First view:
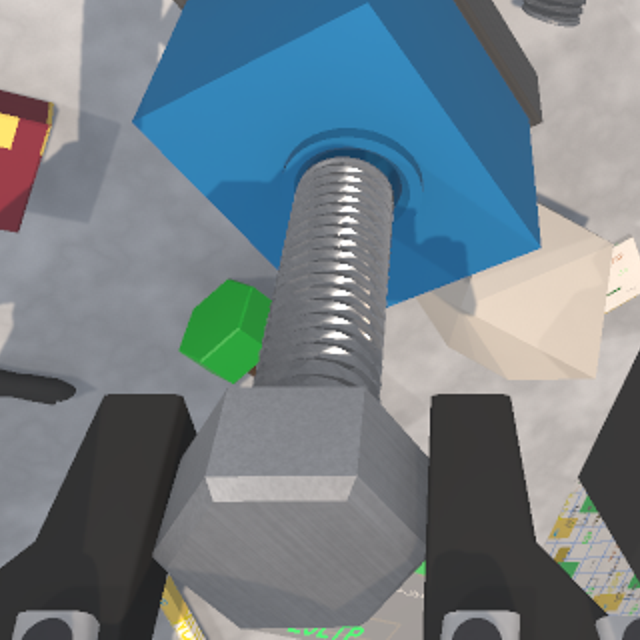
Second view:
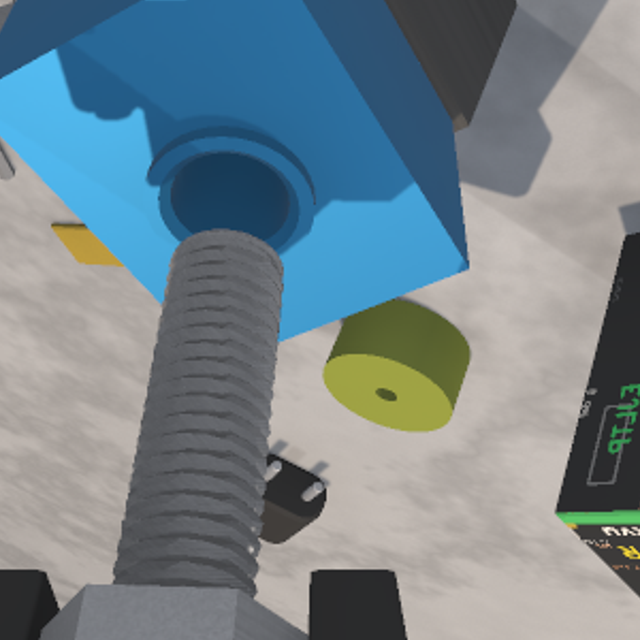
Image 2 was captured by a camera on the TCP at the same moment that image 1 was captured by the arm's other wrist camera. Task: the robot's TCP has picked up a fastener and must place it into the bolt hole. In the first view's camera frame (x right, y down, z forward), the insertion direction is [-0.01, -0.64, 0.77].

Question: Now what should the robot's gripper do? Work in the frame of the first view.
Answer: Swing the fastener's tail end 6° away from the camera, pivoting on its leading end. Move the fastener 1.0 mm right and 4.9 mm away from the camera. Then guide it straight in.
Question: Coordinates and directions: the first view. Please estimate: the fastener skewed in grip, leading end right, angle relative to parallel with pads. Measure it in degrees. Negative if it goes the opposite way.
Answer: -1
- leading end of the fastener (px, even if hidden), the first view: (345, 195)
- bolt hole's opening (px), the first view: (352, 192)
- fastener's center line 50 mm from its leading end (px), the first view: (307, 450)
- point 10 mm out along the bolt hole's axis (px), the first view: (346, 233)
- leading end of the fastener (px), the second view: (228, 266)
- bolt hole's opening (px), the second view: (229, 208)
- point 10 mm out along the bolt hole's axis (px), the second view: (222, 256)
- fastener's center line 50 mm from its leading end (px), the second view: (180, 617)
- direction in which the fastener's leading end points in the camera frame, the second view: [0.02, -0.78, 0.63]
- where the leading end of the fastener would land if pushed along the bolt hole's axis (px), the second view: (232, 235)
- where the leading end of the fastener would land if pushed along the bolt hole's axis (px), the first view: (349, 169)
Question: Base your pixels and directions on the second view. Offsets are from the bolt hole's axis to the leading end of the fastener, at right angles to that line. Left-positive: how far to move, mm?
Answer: 1.0 mm
